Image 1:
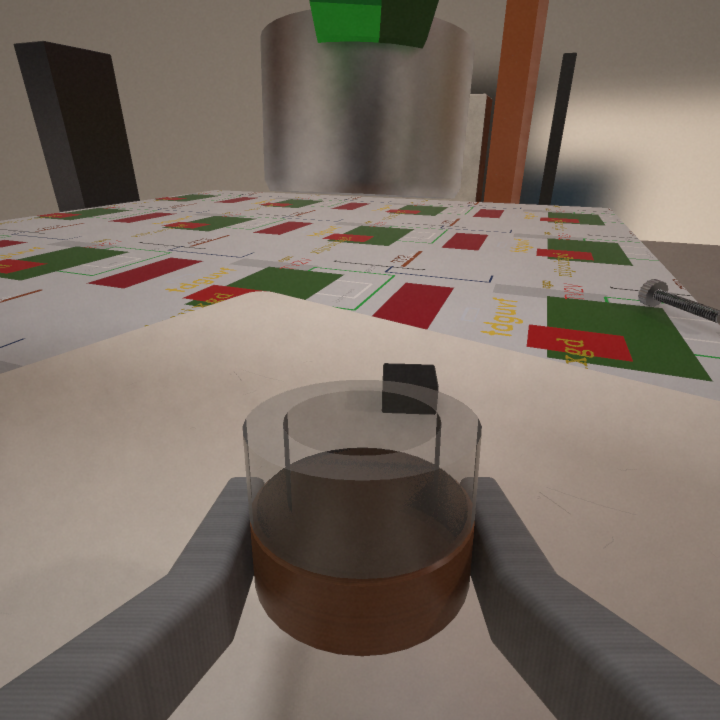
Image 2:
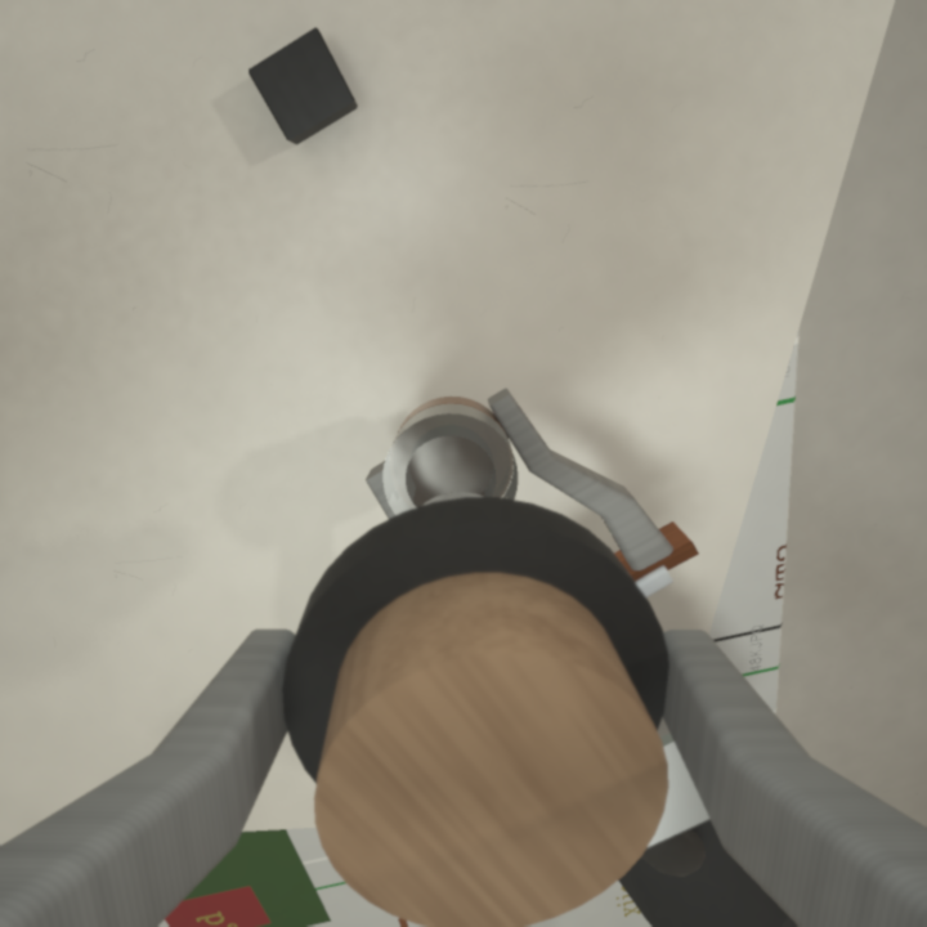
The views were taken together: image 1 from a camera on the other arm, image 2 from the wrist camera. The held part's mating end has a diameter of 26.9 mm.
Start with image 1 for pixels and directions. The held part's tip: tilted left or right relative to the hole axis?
Left

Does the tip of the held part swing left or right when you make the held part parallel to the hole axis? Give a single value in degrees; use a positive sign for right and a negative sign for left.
2

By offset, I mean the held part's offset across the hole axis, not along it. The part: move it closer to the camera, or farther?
Farther

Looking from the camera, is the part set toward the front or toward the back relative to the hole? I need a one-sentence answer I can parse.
It is set toward the front.

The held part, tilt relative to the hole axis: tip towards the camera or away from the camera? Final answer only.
Away
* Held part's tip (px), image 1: (362, 194)
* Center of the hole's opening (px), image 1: (362, 417)
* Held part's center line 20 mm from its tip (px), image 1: (368, 26)
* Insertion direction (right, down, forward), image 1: [0.00, 0.96, 0.28]
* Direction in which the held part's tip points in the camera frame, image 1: [-0.04, 0.94, 0.33]
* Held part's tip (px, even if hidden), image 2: (458, 542)
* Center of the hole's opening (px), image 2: (450, 480)
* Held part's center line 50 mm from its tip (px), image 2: (477, 682)
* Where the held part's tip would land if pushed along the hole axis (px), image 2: (459, 492)
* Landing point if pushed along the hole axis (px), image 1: (362, 429)

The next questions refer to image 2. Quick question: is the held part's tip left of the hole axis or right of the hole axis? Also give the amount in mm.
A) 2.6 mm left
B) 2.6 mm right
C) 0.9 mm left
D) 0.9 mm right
B

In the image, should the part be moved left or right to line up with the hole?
Left

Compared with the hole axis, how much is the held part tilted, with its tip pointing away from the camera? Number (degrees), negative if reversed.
-1
